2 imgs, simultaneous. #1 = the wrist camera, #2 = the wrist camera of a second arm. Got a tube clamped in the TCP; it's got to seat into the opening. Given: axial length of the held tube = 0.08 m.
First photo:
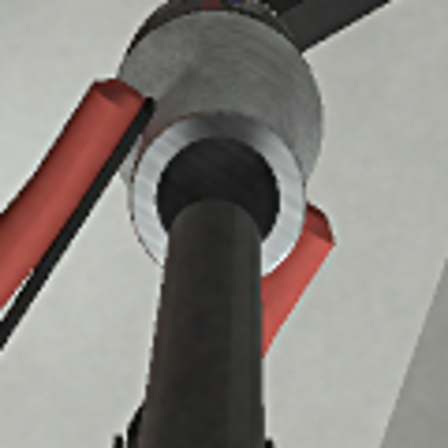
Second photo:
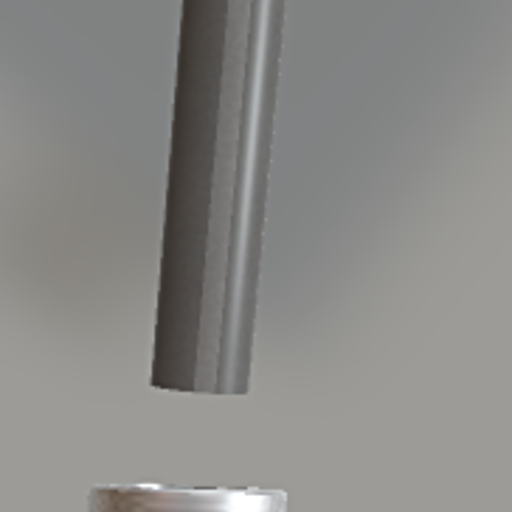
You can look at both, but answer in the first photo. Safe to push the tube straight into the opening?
No. Tilt the tube's rear end 9° up in the image, pivoting on its tip. Move the tube 2.5 mm up in the image. Then push it straight in.
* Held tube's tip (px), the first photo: (214, 243)
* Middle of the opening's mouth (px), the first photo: (217, 199)
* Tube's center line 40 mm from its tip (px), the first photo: (201, 440)
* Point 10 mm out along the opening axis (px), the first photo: (218, 219)
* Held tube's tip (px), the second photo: (199, 388)
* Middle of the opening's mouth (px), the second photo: (187, 487)
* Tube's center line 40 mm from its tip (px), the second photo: (233, 10)
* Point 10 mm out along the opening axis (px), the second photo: (190, 399)
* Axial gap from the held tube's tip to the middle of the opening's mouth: 11.1 mm
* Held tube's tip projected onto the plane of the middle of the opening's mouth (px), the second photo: (195, 488)
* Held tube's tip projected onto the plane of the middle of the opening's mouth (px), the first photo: (213, 219)
